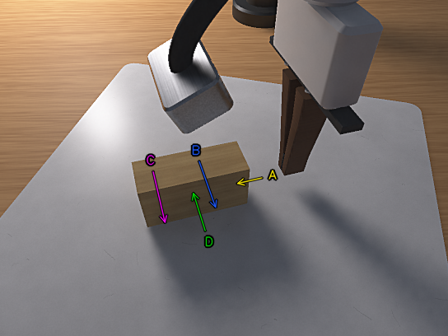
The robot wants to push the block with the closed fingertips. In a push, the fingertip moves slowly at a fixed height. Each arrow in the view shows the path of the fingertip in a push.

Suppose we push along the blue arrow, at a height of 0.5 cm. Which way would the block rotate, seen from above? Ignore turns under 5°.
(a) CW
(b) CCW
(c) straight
a
